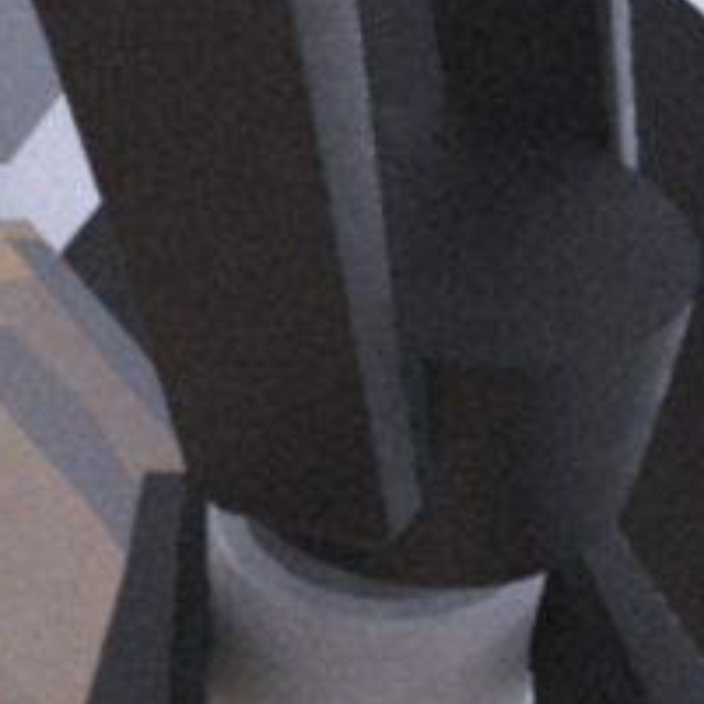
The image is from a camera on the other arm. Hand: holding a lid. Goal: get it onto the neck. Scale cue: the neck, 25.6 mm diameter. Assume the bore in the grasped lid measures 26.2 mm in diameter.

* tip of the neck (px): (383, 494)
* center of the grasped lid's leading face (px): (422, 430)
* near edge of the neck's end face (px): (366, 618)
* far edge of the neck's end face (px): (396, 392)
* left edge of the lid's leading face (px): (211, 397)
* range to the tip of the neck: 8.7 cm
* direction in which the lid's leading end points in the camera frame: [-0.06, 0.89, 0.45]
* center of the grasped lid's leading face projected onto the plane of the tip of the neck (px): (415, 487)
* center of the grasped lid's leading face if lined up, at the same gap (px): (389, 436)
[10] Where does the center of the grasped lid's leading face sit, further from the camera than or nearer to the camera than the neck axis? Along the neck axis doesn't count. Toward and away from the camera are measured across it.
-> further
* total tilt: 3°
